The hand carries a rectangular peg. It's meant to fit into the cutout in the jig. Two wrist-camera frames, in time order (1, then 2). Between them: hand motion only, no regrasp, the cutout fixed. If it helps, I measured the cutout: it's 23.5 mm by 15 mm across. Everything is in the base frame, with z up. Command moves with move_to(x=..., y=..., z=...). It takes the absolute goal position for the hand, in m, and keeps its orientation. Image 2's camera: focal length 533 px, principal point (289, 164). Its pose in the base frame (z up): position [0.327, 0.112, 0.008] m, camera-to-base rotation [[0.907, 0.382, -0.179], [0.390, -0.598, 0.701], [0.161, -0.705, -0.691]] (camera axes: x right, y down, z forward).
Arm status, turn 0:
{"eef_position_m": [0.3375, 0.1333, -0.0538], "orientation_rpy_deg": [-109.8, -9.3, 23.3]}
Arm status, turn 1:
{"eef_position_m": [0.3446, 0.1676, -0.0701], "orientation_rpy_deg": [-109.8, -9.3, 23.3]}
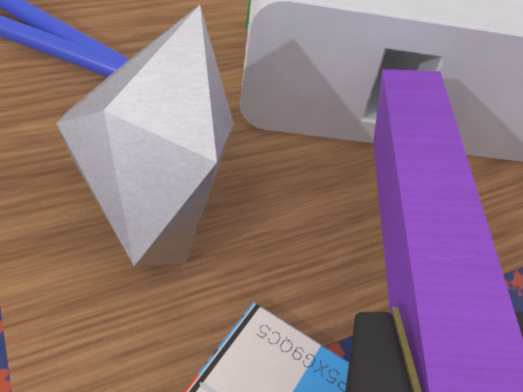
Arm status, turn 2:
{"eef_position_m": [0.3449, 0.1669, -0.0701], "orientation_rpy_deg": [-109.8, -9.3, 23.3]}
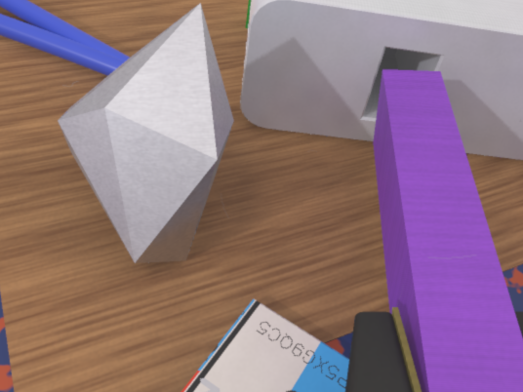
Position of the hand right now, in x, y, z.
[0.3449, 0.1669, -0.0701]
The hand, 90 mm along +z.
move_to(x=0.3449, y=0.1669, z=0.0199)
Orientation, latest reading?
[-109.8, -9.3, 23.3]
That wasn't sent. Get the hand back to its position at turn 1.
move_to(x=0.3446, y=0.1676, z=-0.0701)
